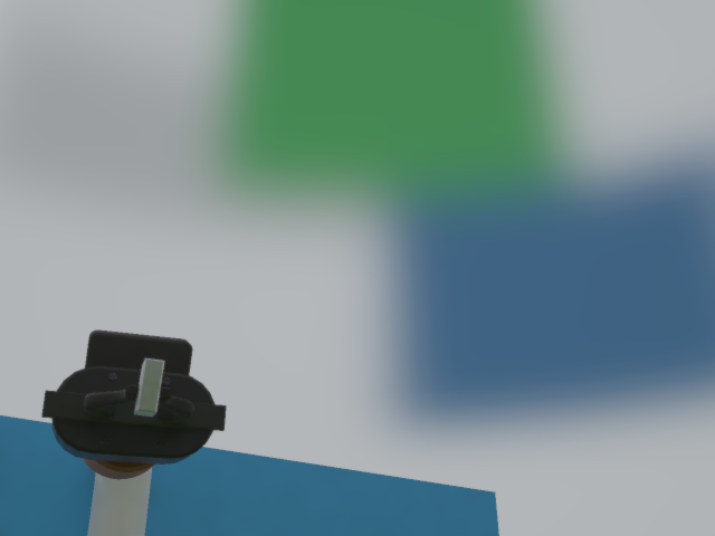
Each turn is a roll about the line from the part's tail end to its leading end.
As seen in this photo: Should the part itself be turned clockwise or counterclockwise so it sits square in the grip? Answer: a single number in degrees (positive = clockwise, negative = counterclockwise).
-3
